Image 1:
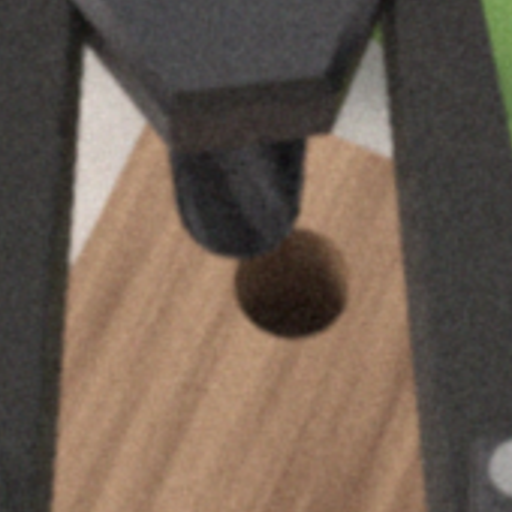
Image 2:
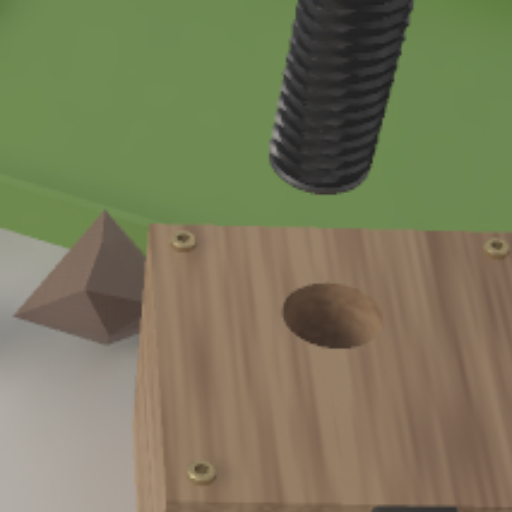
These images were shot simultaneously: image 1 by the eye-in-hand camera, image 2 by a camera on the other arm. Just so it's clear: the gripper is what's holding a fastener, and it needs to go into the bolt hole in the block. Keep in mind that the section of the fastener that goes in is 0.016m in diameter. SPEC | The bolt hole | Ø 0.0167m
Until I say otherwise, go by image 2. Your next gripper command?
Swing the fastener's back end 3 degrees to the left and 4 degrees further from the camera, pivoting on its tip. Move the fastener 6.2 mm to the right and 4.0 mm further from the camera. Then push it straight in.
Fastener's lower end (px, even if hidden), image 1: (238, 200)
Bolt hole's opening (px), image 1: (292, 282)
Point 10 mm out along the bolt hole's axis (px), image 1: (294, 259)
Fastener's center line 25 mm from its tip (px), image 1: (237, 140)
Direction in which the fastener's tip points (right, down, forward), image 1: [-0.03, 0.31, 0.95]
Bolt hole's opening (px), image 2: (332, 315)
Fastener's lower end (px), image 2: (318, 162)
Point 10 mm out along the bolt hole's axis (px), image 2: (342, 265)
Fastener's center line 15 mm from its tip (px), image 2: (337, 78)
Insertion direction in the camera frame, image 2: [-0.04, 0.63, 0.78]
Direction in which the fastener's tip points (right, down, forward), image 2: [-0.07, 0.56, 0.83]
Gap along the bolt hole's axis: 31.1 mm
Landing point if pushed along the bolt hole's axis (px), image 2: (292, 325)
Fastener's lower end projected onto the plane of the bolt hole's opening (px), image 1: (239, 280)
